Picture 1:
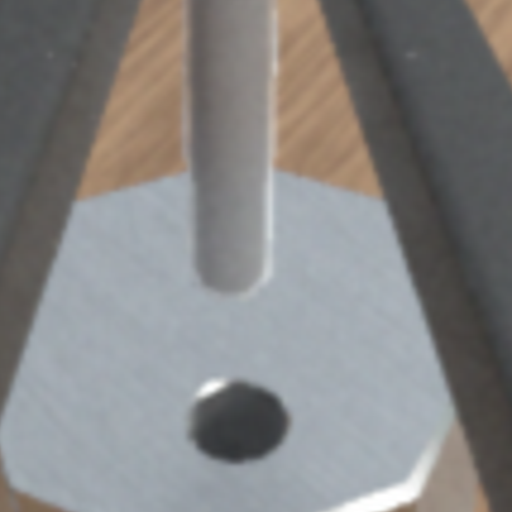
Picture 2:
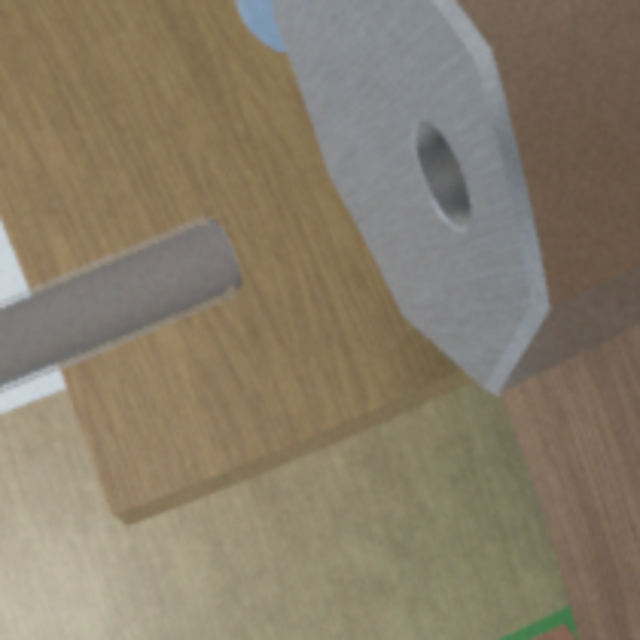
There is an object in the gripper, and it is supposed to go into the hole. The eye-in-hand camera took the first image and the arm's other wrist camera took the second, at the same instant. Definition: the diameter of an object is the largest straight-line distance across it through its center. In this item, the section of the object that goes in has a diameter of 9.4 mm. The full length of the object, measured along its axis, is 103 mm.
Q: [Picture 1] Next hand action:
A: Swing the object's rear end 3° to the left and 4° further from the camera, pivoting on its tip. Move the object 1.9 mm nearer to the camera. Then guide it straight in.
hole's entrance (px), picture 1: (237, 420)
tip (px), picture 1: (229, 273)
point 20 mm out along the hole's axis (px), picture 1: (229, 325)
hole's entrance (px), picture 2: (440, 175)
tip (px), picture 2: (225, 253)
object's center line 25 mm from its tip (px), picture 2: (24, 337)
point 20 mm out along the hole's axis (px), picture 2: (292, 240)
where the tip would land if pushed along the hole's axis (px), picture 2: (431, 163)
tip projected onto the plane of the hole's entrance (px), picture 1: (241, 408)

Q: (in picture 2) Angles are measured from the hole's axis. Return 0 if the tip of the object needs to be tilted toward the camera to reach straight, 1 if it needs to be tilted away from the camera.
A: 0
